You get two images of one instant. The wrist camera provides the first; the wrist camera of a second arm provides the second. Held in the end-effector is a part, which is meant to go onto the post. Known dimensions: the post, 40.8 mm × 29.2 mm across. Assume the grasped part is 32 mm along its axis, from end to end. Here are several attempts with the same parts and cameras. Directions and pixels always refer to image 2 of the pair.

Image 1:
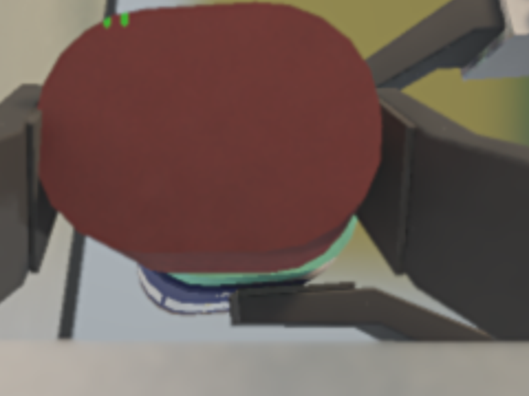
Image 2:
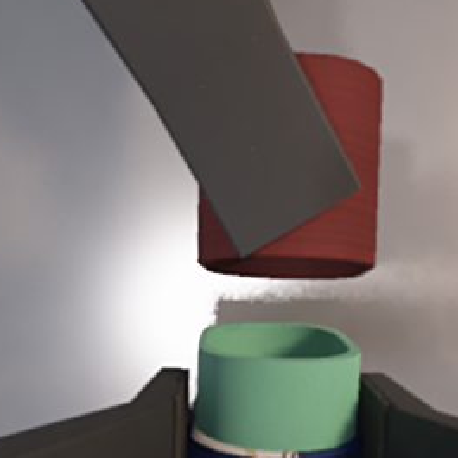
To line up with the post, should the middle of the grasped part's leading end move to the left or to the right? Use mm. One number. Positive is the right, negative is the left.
-1.0

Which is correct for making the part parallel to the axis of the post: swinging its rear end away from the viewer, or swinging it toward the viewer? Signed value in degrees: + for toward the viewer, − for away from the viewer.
9

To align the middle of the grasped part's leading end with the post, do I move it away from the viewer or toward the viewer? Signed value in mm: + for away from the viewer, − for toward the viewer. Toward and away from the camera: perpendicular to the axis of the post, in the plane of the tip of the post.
-6.0
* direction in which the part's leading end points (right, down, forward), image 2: [-0.03, 1.00, 0.03]

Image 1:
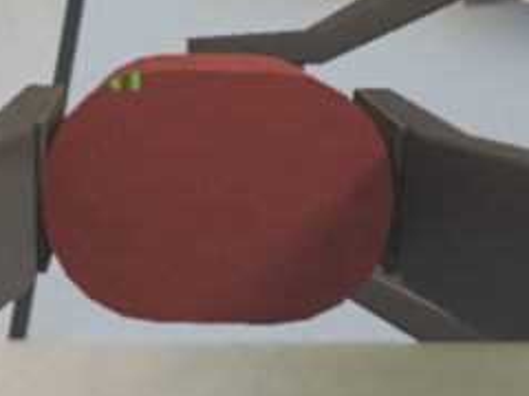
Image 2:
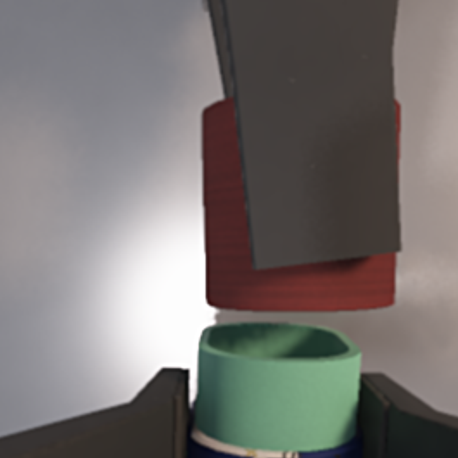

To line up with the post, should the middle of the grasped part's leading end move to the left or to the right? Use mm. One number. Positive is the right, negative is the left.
-3.1

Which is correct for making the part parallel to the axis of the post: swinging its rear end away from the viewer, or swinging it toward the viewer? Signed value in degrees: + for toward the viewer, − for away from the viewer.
2
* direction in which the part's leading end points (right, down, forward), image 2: [0.01, 0.99, 0.15]

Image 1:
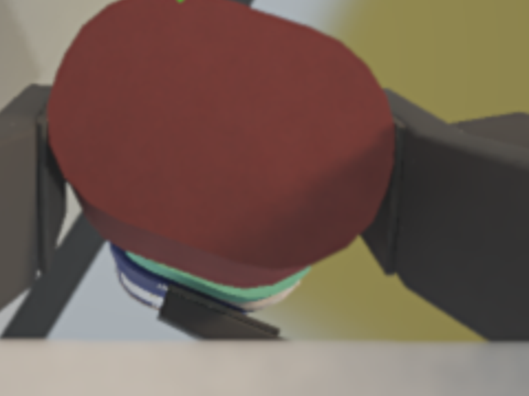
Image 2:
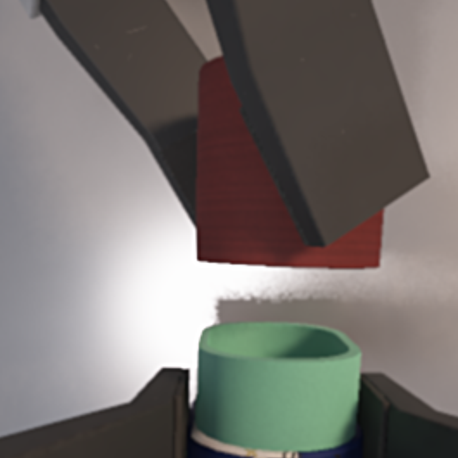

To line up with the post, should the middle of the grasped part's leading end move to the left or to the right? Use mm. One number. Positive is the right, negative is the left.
-0.5

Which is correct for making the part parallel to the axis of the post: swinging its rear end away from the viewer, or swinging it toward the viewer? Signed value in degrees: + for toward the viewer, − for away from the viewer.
1

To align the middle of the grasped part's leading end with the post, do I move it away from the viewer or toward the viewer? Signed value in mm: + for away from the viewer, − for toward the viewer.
-4.1
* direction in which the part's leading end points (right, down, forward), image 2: [-0.03, 0.98, 0.18]

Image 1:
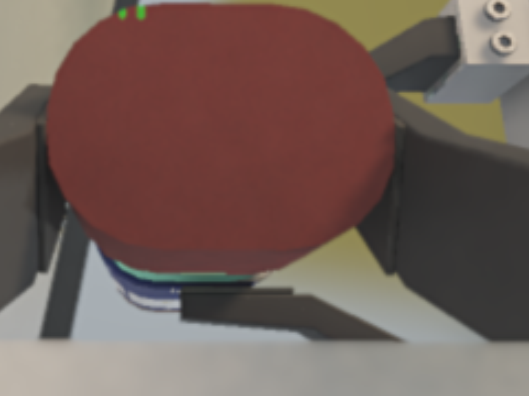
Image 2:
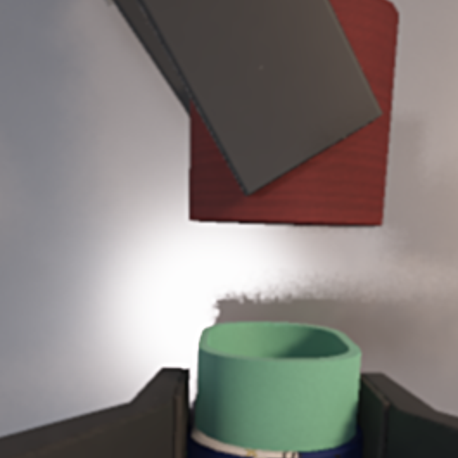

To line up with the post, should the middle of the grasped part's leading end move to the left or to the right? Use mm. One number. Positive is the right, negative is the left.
0.0

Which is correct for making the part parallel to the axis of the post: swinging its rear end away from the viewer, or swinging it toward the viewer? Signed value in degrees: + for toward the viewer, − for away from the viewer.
0

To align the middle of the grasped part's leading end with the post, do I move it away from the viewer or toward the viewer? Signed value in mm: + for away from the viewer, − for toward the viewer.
0.0
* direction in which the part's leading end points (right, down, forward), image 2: [-0.03, 0.98, 0.19]

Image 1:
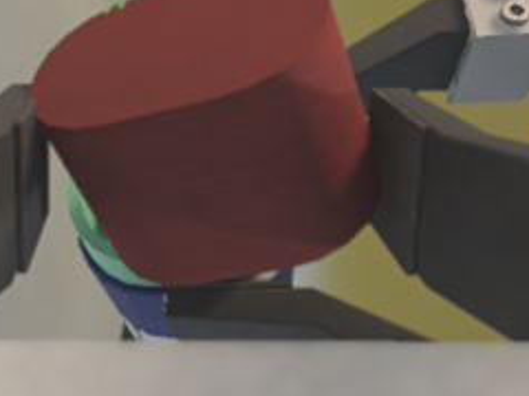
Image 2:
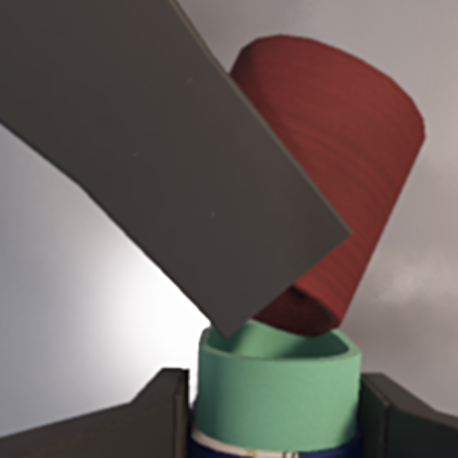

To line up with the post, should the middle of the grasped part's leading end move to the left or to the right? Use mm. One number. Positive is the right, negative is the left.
6.7

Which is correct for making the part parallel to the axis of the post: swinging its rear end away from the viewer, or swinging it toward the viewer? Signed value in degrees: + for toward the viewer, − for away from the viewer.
18

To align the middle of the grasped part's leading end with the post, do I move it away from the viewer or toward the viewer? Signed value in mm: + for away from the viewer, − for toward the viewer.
11.7
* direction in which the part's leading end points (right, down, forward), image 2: [-0.43, 0.90, -0.10]
